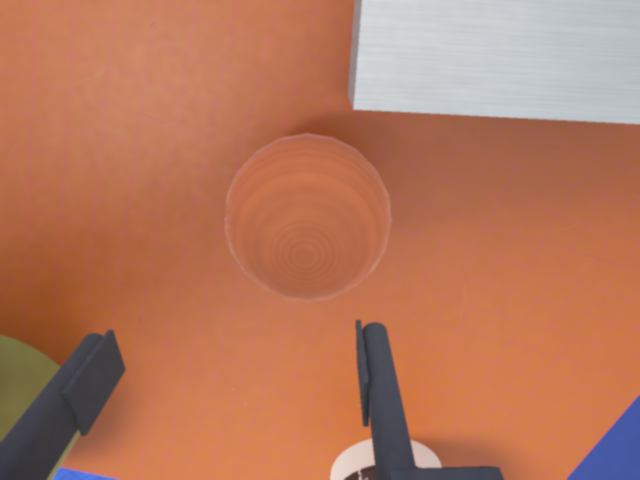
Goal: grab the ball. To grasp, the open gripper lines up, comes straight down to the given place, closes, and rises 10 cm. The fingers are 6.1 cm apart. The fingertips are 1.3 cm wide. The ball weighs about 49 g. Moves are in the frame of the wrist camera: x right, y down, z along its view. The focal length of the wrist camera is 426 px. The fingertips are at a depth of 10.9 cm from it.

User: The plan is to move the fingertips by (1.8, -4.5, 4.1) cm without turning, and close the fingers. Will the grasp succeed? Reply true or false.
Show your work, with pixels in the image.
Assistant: Open fingertips: (224, 194) and (397, 186)
Their height above the table: 1.4 cm
Way in: clear.
The fingers overlap it by 4.0 cm from their tips.
Width at the pads: 5.3 cm
Once gripped, the pads press on it head-on.
Weight: about 49 g
Center of mass: (308, 218), 0.5 cm horizontally from the middle of where it's gripped
The pads can hold that.
Answer: true

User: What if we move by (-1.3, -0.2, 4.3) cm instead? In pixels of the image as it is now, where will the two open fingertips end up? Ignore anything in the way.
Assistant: (139, 313) and (309, 306)

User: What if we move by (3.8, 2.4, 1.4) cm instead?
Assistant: (272, 420) and (483, 413)
